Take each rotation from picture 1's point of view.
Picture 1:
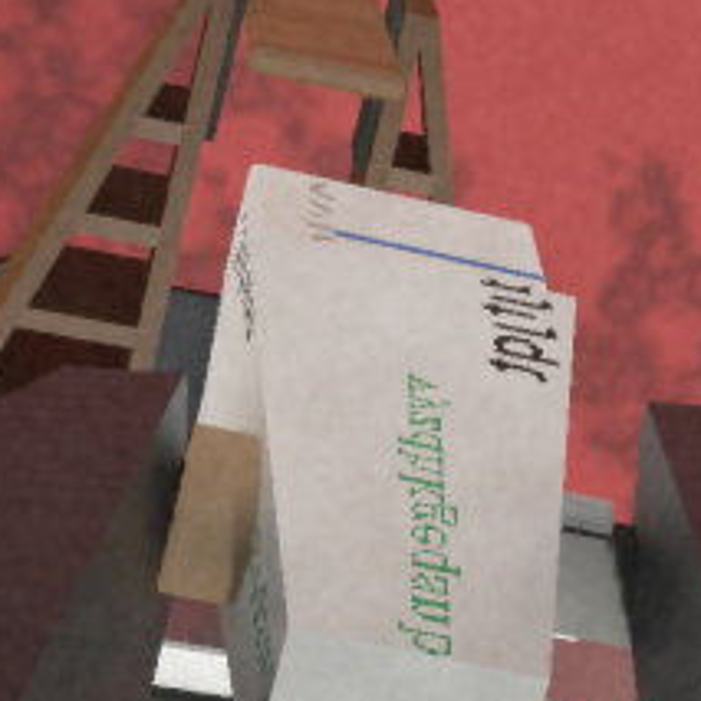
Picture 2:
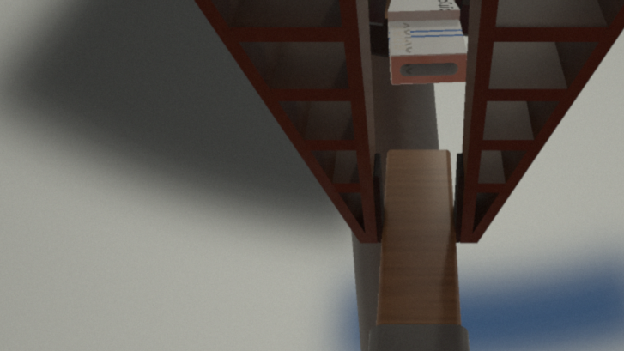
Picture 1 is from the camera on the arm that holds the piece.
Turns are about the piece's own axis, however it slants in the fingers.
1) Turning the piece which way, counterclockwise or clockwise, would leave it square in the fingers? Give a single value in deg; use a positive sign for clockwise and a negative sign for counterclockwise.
-11

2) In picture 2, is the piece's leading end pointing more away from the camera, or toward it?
Toward

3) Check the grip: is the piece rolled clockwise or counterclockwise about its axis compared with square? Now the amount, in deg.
Clockwise, 11°
